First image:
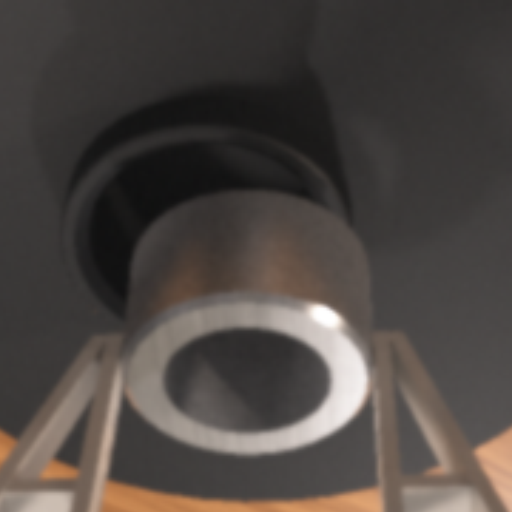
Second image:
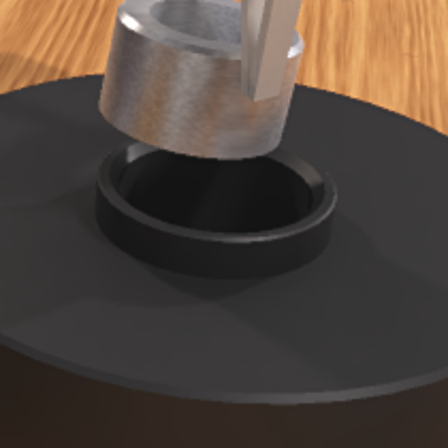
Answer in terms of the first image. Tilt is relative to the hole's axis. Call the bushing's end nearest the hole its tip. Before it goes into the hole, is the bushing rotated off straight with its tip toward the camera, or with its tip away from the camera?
It's rotated with its tip toward the camera.

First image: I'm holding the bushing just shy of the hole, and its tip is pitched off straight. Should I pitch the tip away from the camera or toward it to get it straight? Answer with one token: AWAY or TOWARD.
AWAY

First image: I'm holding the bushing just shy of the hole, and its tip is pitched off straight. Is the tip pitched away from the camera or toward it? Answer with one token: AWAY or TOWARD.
TOWARD

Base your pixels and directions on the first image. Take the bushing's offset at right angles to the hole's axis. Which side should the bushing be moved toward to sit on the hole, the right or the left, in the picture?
left

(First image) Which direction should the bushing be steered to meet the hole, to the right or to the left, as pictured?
It should be steered to the left.

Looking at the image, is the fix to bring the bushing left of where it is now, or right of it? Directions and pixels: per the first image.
The fix is to bring it left.

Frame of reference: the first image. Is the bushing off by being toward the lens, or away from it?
Toward the lens, 3 mm.

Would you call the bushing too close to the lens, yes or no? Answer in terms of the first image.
Yes
